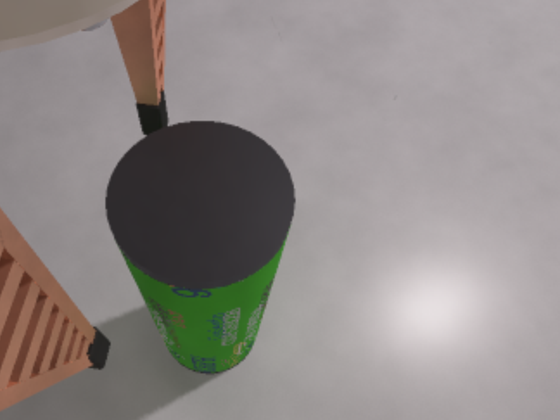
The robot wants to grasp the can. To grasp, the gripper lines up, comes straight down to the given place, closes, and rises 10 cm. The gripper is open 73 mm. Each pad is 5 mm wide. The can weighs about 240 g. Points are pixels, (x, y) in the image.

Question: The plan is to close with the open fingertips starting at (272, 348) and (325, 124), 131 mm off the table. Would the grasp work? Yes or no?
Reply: No
